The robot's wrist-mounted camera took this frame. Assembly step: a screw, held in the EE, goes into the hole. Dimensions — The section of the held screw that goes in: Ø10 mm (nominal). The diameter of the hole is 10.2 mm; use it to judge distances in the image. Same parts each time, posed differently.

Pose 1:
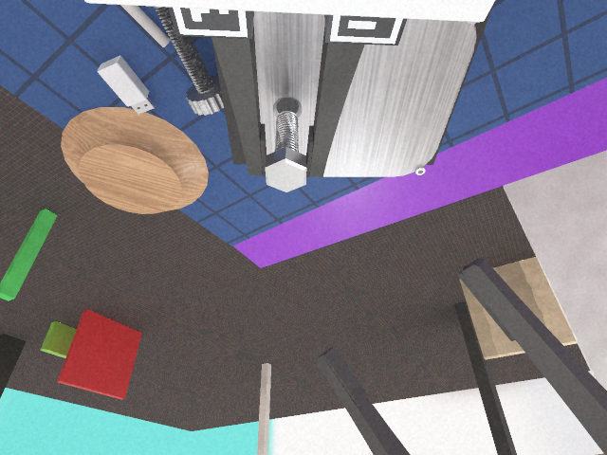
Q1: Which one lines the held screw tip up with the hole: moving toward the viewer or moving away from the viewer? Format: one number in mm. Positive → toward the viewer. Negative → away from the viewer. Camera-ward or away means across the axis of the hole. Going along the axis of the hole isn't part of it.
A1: 0
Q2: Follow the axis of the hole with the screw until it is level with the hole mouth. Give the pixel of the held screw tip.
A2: (287, 109)

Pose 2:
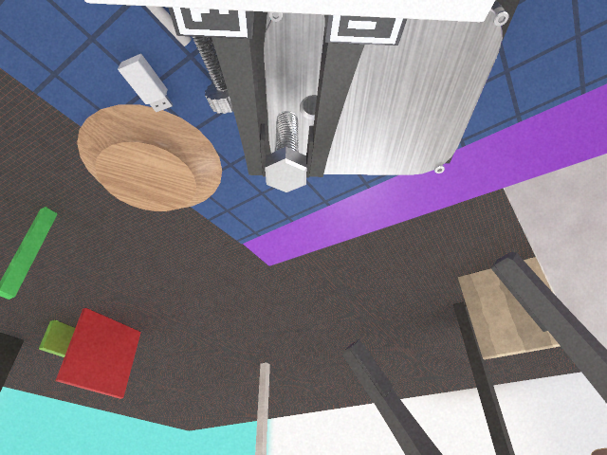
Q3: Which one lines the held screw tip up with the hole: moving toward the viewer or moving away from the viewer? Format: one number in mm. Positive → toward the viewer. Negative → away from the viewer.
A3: -2
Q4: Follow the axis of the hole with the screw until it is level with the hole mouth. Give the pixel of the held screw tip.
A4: (287, 104)

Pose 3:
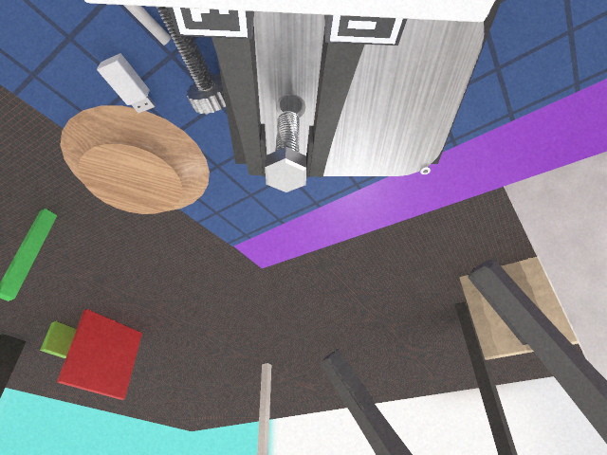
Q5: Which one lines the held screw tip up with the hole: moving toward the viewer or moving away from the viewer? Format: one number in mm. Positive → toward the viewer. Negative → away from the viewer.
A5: 3
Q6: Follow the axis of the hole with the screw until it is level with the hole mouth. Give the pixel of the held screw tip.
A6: (288, 112)

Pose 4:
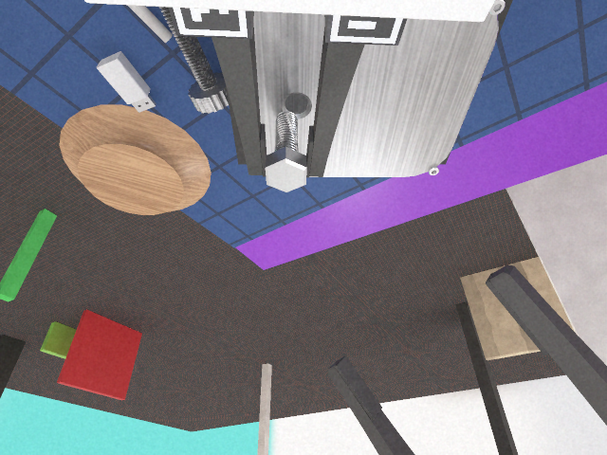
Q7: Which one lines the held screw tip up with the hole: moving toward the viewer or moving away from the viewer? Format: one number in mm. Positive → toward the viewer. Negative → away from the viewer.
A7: 6
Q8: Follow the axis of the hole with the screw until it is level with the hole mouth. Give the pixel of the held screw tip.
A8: (286, 117)

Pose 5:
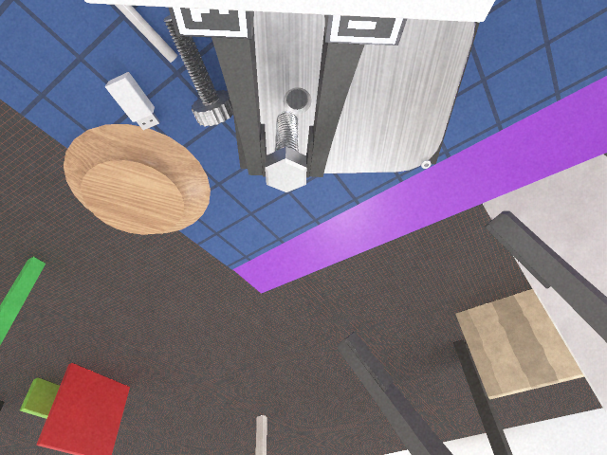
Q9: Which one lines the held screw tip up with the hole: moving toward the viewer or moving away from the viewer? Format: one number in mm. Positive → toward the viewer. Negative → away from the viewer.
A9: 1
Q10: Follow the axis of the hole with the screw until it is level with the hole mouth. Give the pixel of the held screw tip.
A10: (286, 103)

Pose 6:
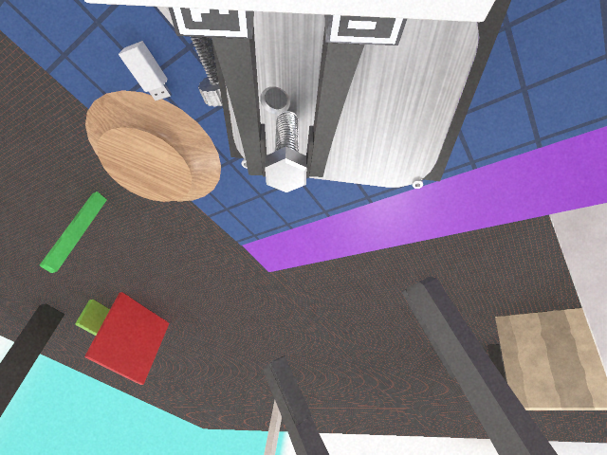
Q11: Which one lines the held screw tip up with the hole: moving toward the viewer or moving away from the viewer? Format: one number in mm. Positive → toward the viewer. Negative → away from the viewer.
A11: 5
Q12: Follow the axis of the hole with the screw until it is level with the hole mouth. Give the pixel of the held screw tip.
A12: (288, 115)

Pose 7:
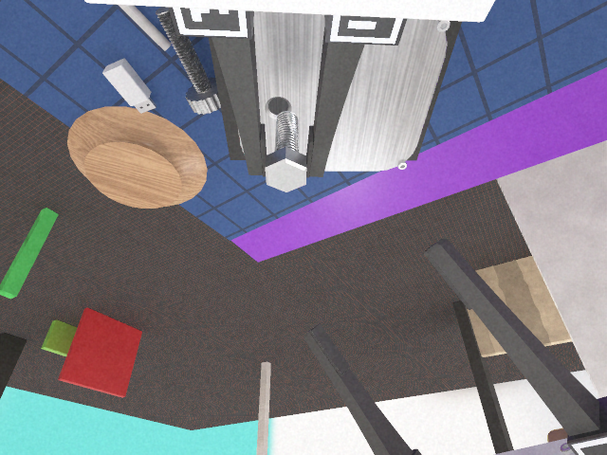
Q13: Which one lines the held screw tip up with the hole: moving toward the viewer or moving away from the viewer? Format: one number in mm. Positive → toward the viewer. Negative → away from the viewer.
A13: -10
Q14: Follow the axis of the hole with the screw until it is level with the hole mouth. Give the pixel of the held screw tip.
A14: (287, 91)
